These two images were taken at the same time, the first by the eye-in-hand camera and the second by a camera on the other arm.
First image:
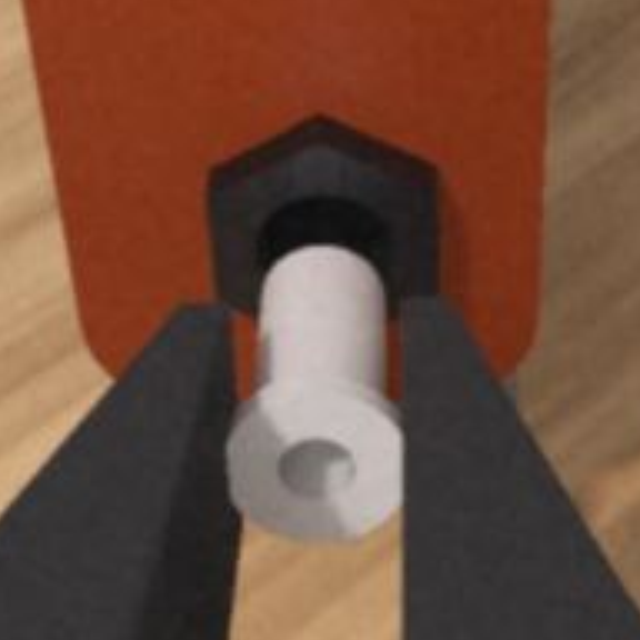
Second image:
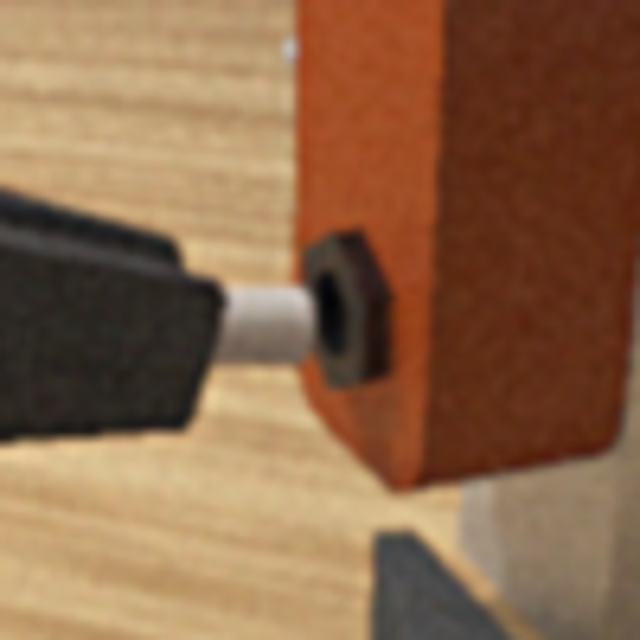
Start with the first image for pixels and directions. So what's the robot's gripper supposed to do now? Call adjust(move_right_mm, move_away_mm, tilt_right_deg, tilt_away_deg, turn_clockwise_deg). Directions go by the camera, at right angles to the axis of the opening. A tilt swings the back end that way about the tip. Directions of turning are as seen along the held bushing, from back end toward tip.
adjust(0.0, -1.1, 0, 9, 0)
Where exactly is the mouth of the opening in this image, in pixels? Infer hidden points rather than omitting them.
x=325, y=251
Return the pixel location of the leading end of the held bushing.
x=323, y=299
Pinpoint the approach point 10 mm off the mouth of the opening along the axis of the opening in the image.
x=321, y=340
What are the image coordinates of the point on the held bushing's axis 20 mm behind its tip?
x=317, y=462
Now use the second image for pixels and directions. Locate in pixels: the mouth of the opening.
x=330, y=313
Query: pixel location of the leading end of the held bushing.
x=295, y=327
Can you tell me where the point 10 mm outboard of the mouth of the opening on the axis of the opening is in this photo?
x=247, y=325
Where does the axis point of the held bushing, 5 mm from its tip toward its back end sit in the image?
x=255, y=327
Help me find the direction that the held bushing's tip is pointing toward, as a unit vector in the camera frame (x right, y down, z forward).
[0.91, -0.06, 0.40]
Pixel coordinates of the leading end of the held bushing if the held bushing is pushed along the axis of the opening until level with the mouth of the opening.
x=330, y=322
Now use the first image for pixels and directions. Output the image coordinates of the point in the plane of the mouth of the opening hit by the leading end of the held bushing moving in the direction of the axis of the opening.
x=324, y=263
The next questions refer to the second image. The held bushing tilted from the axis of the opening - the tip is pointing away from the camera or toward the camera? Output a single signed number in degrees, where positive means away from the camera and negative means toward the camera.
4
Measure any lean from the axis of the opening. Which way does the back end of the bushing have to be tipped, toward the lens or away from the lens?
Away from the lens
